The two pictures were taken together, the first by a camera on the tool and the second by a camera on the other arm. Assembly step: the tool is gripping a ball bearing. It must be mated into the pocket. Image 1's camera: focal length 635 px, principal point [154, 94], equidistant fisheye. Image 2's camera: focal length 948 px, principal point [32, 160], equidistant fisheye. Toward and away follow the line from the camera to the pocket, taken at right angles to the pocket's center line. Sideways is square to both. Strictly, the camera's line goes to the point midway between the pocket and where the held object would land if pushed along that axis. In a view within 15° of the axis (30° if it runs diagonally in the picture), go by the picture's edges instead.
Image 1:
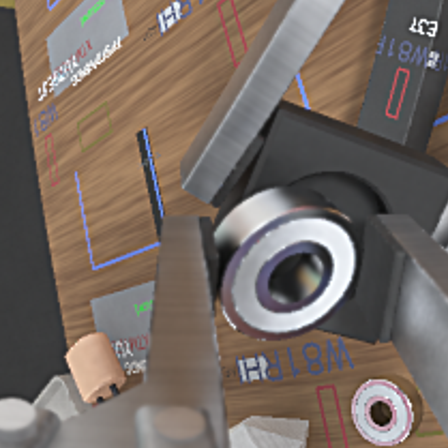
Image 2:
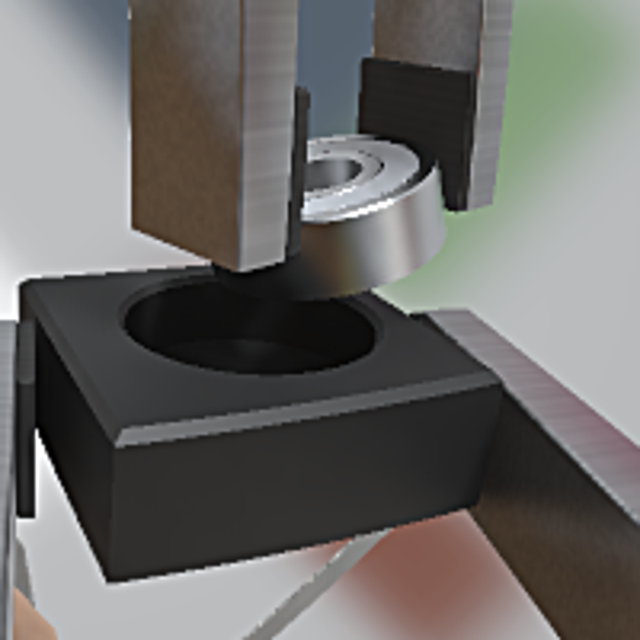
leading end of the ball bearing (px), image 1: [276, 254]
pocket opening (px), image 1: [325, 242]
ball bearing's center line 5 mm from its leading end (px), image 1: [287, 267]
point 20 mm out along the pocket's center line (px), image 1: [352, 289]
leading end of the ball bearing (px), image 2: [328, 244]
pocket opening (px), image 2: [251, 317]
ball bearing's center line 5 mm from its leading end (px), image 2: [322, 205]
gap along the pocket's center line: 6.9 mm
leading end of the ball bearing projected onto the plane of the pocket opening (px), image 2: [323, 299]
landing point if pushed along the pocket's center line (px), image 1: [270, 239]
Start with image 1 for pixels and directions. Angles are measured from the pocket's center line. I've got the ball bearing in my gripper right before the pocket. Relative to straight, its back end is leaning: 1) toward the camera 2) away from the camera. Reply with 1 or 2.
2
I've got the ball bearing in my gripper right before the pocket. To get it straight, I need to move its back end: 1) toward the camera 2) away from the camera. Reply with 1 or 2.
1
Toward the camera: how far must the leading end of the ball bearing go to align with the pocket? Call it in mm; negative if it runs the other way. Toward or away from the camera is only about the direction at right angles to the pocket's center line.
-6.2
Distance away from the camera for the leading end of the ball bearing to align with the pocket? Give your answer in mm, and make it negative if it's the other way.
+6.2
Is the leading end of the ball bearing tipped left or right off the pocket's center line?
left
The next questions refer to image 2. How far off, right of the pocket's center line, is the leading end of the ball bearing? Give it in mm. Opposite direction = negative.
+8.2
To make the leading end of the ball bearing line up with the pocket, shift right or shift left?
left
